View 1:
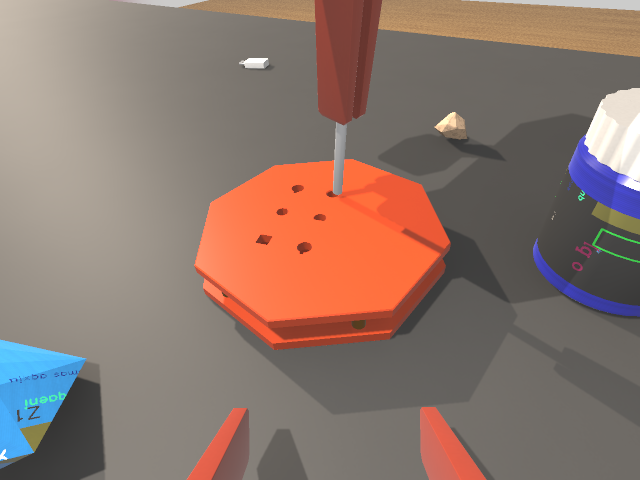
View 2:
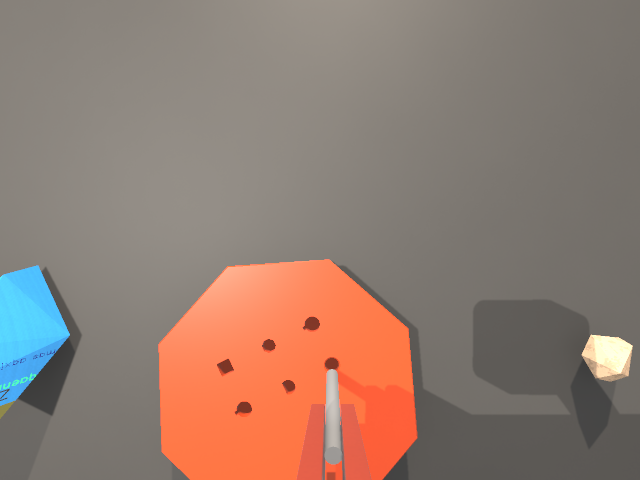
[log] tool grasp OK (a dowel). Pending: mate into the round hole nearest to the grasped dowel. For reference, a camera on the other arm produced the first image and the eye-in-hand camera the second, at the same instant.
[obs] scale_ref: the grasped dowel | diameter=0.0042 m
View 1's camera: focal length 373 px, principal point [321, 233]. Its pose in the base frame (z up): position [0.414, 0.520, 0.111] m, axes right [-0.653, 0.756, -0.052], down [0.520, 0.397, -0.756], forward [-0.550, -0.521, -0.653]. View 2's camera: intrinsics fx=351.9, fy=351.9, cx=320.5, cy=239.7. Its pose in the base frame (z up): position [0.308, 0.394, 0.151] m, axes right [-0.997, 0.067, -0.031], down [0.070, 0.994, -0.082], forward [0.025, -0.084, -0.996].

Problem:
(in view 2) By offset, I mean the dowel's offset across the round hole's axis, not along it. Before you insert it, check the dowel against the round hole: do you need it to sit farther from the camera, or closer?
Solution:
Closer
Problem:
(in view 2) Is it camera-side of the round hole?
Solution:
No.
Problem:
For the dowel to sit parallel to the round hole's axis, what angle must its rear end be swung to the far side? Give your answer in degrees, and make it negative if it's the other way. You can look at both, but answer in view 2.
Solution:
-5
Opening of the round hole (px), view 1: [332, 193]
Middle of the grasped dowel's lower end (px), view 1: [337, 191]
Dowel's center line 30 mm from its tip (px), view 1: [341, 129]
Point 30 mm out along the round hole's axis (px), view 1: [330, 130]
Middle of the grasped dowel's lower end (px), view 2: [332, 374]
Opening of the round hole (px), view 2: [332, 365]
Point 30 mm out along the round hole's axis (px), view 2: [332, 393]
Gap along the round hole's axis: 2 mm
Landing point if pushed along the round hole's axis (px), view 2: [332, 373]
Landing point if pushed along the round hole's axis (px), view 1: [337, 195]
